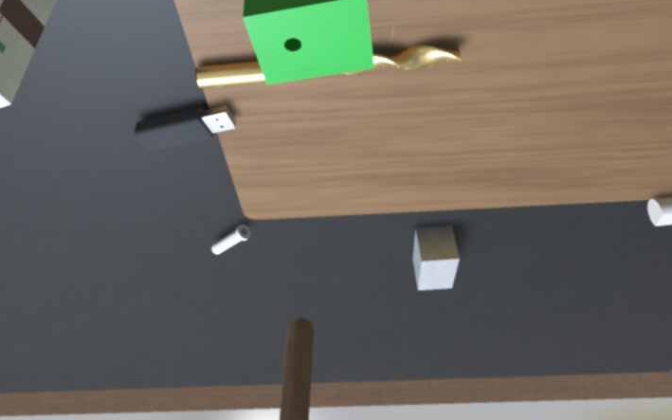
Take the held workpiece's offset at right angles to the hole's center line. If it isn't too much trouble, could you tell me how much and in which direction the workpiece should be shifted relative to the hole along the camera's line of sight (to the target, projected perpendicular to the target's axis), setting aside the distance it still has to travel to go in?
4.6 mm away from the camera

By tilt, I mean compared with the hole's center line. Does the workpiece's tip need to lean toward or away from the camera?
It needs to lean away from the camera.

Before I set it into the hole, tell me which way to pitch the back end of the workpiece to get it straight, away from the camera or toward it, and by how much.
Toward the camera by 6°

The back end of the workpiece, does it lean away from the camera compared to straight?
Yes

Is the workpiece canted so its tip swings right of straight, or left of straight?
Right

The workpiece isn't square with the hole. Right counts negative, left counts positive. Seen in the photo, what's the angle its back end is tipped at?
6°

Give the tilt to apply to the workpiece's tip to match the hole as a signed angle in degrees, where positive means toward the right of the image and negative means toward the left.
-6°

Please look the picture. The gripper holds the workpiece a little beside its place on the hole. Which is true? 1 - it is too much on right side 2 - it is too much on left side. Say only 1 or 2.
1

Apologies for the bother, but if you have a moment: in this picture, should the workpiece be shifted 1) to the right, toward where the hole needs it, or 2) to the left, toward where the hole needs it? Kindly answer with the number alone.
2

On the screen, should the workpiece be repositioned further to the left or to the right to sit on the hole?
It should be repositioned further to the left.
